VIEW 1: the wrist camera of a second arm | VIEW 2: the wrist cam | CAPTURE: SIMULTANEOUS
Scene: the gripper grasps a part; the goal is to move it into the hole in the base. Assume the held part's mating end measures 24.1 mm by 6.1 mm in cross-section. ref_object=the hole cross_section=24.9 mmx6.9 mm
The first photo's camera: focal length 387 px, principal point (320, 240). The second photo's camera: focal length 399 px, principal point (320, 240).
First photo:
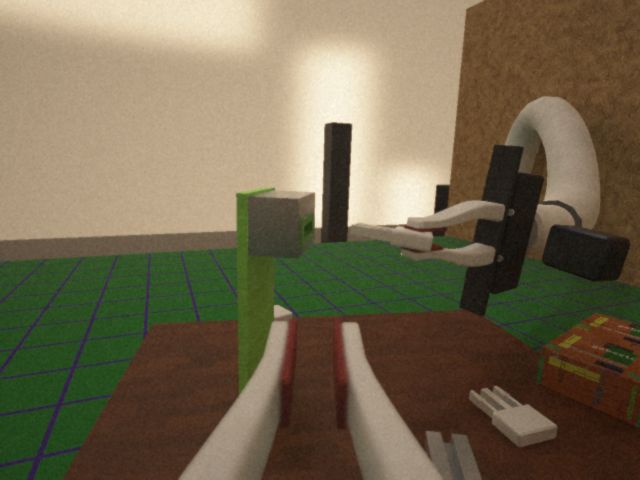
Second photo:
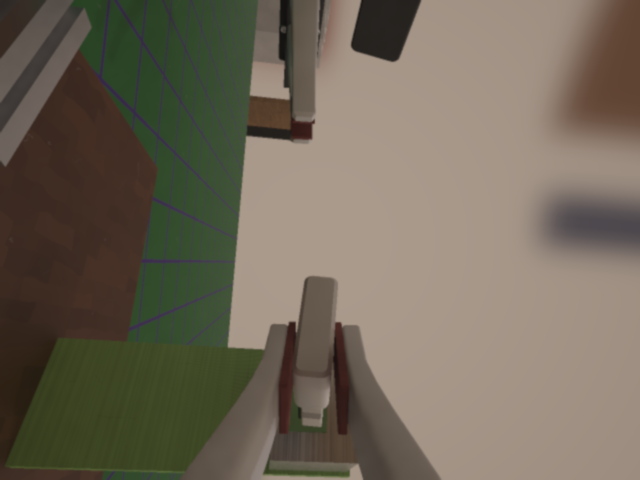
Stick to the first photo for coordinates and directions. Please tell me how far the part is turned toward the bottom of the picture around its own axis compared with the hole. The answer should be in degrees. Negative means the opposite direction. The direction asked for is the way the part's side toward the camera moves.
-5

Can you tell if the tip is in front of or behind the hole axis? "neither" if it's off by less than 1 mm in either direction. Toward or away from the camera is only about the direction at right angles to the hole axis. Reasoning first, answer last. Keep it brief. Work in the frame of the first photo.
The first photo: tip at (354, 228), hole at (308, 228)
The second photo: tip at (315, 391), hole at (307, 385)
Let g be the gap along the axis, d the offset away from the first photo's camera, and s the offset downward in the first photo
s ≈ -1.9 mm
In the first photo it looks 27.0 mm out along the axis: 0.98 g + 0.19 d = 27.0
In the second photo it looks -1.0 mm out along the axis: 0.28 g - 0.95 d - 0.1 s = -1.0
Solving: g = 25.8 mm, d = 8.9 mm
Answer: Behind

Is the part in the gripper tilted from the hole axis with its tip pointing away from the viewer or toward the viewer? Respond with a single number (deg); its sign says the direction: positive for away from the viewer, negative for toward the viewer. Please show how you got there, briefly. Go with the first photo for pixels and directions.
If it were straight, the part would be seen about 86° from end-on
It's seen about 80° from end-on
Its tail end leans 86 - 80 = 6° toward the viewer, so its tip points away from the viewer
Answer: +6

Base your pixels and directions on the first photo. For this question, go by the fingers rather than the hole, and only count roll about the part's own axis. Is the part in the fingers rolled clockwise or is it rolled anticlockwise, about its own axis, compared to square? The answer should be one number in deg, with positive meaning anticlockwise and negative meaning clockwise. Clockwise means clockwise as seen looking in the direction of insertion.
-5
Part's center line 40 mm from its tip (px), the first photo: (423, 240)
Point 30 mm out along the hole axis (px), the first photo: (360, 231)
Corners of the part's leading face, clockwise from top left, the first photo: (351, 224), (358, 222), (356, 231), (349, 234)
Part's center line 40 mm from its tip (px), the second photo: (316, 329)
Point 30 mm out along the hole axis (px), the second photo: (316, 359)
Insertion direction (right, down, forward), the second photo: [-0.11, 0.58, 0.81]
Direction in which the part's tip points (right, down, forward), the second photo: [-0.02, 0.67, 0.74]
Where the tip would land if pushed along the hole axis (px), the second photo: (308, 409)
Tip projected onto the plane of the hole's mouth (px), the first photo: (311, 225)

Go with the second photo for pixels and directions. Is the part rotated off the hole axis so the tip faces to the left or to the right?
Right

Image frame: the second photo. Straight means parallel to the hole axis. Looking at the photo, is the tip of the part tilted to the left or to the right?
To the right.
